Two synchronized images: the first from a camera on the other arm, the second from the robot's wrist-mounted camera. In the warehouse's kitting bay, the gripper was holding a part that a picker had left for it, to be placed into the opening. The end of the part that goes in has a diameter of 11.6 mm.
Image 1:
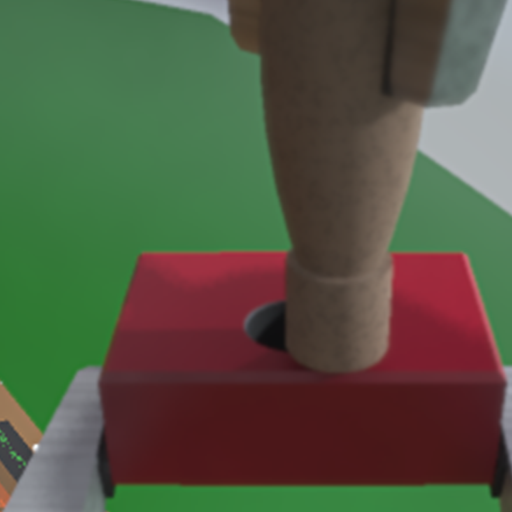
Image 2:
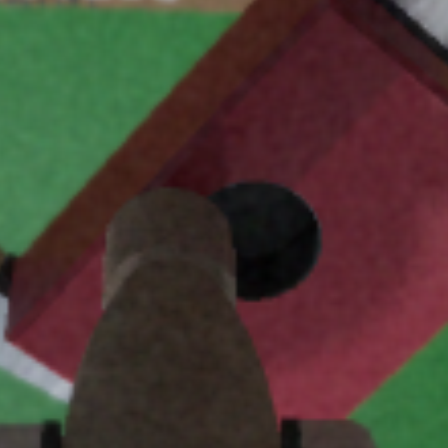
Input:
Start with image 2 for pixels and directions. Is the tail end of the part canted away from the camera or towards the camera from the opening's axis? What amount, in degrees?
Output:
Away, 1 degree
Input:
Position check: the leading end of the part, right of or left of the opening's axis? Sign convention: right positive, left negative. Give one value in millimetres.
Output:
-7.8
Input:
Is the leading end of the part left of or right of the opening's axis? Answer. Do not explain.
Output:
Left
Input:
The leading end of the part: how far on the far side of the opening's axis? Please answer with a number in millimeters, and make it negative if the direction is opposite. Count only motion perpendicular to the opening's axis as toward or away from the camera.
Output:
-1.1
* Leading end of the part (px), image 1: [336, 346]
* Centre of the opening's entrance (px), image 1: [297, 324]
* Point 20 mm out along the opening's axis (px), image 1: [296, 169]
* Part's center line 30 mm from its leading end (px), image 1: [343, 91]
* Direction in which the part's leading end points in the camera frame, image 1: [-0.01, 0.84, 0.55]
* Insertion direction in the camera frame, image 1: [0.00, 0.83, 0.55]
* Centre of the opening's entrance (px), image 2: [253, 241]
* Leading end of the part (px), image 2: [169, 240]
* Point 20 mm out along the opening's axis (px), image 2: [265, 359]
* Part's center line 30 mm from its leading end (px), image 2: [171, 433]
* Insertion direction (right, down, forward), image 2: [0.00, -0.59, 0.81]
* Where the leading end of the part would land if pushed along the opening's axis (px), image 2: [169, 235]
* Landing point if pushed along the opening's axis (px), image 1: [336, 353]
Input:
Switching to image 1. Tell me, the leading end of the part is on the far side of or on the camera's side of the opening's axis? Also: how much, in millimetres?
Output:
Camera's side, 6.4 mm
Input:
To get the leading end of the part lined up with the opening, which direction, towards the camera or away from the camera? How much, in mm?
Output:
Away, 6.4 mm
